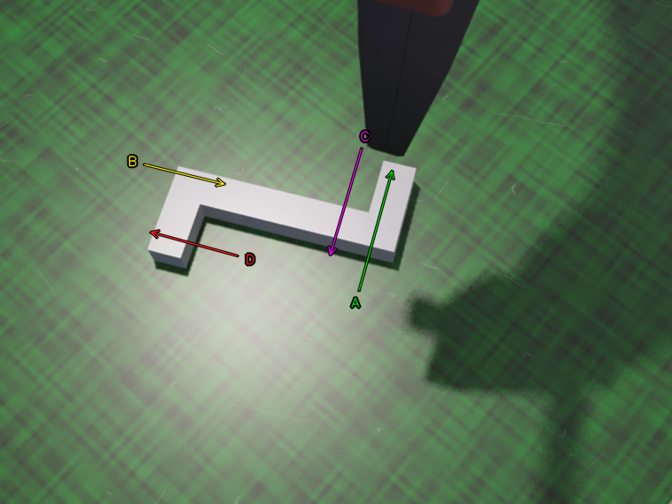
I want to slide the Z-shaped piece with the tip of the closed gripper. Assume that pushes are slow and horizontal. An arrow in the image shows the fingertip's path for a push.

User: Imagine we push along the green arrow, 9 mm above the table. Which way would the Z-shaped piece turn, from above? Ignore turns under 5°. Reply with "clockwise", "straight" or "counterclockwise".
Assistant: counterclockwise
